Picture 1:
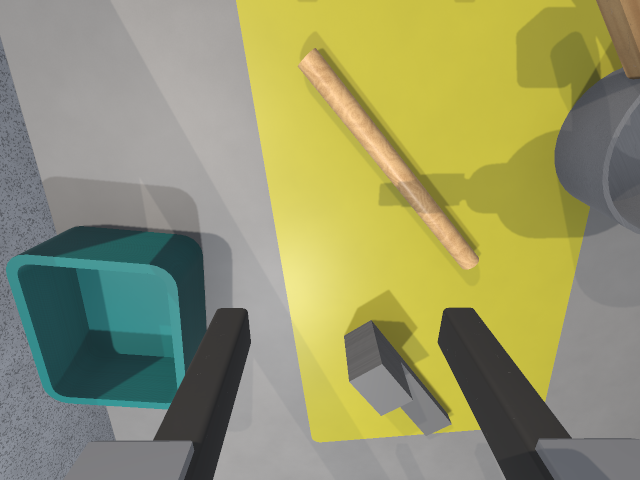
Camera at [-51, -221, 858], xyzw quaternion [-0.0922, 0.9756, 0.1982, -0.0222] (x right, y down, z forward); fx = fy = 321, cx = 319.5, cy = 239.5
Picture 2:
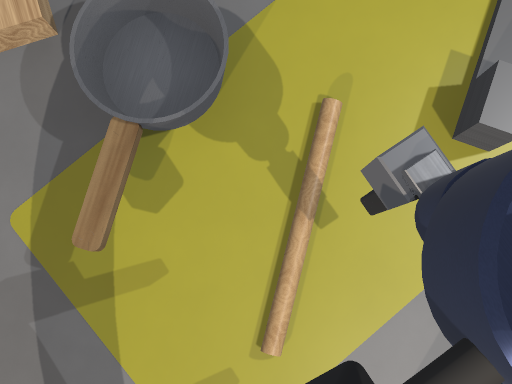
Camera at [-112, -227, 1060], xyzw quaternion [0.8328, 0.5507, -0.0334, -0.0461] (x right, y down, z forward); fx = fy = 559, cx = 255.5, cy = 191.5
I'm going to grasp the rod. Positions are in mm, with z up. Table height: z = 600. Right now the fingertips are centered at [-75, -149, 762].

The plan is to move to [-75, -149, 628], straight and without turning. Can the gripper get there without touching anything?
Yes

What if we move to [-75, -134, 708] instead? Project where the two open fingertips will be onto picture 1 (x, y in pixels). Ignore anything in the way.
[266, 284] and [395, 284]

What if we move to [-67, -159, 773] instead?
[221, 318] and [439, 318]

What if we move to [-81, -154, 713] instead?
[281, 257] and [420, 257]

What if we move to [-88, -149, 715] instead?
[293, 271] and [432, 270]
